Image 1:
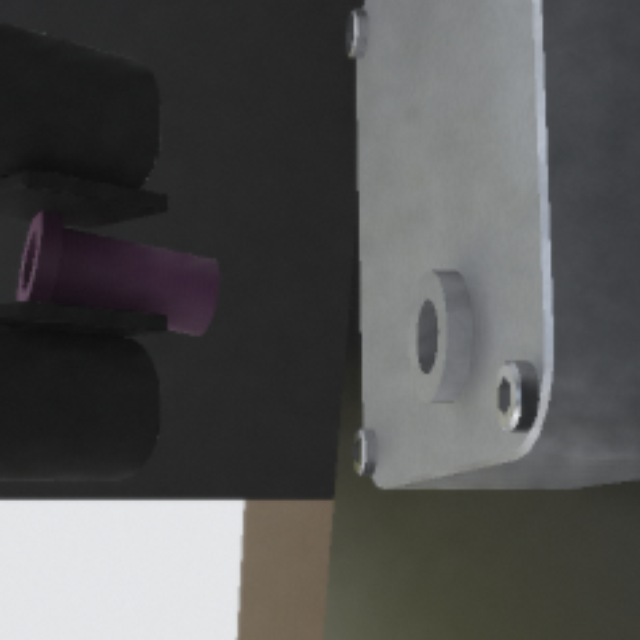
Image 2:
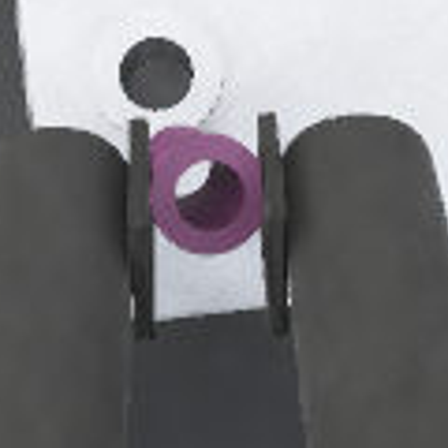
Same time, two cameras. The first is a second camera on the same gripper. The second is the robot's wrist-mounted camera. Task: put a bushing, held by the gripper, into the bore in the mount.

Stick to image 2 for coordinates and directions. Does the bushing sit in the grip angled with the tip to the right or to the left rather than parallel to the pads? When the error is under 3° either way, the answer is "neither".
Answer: Left
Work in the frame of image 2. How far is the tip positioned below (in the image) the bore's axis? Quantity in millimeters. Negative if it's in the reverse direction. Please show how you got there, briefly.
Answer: Tip at [179, 164], bore at [156, 73]
Gap along the axis ≈ 25.6 mm
Pushed straight in, it lands at [183, 175]
Its miss has a component of 102.1 px toward the bottom of the picture
Scale that way ≈ 9.02 px/mm
Offset = 102.1 / 9.02 = 11.3 mm
Final answer: +11.3
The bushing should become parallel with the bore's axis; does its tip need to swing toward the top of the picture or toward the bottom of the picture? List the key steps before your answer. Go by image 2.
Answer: Tip at [179, 164]
10 mm back along its center line: [195, 181]
If it were straight, that would be at [177, 159]
The difference has a component of 22.0 px toward the bottom of the picture
At about 11.19 px/mm, that's 22.0 / 11.19 = 2.0 mm
Its back end leans asin(2.0 / 10) = 12° that way, so its tip points toward the top of the picture
Final answer: Down
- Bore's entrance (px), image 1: [427, 336]
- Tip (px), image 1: [206, 297]
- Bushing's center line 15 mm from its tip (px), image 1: [58, 267]
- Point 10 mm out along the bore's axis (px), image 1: [337, 335]
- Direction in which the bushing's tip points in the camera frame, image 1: [0.95, 0.16, 0.27]
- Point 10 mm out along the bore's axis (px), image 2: [153, 64]
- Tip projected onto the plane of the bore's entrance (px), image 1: [459, 301]
